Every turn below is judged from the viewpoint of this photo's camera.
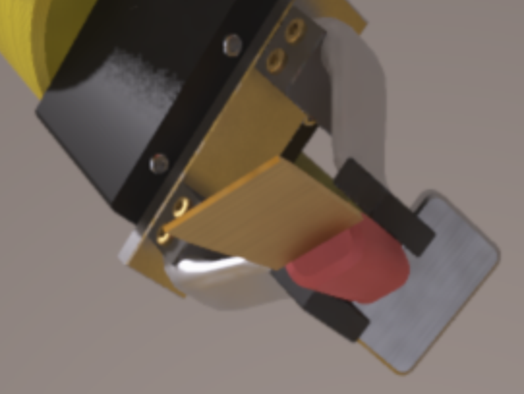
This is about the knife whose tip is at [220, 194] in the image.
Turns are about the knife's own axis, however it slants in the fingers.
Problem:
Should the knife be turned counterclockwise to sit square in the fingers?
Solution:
yes
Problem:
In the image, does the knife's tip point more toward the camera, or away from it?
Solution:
toward
